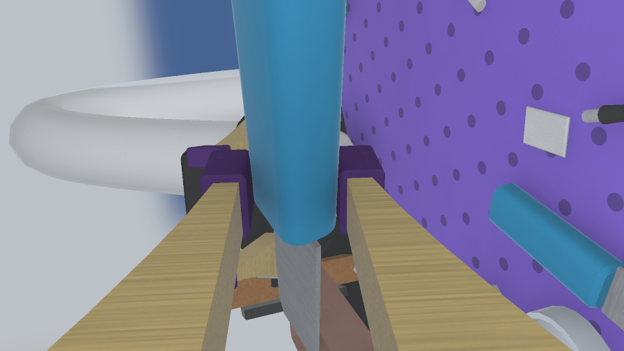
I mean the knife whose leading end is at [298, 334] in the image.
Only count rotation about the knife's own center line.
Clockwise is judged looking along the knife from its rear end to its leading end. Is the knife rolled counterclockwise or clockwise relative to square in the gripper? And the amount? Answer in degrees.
counterclockwise, 28 degrees

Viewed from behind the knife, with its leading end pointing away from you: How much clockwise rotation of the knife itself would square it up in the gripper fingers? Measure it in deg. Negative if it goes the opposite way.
28
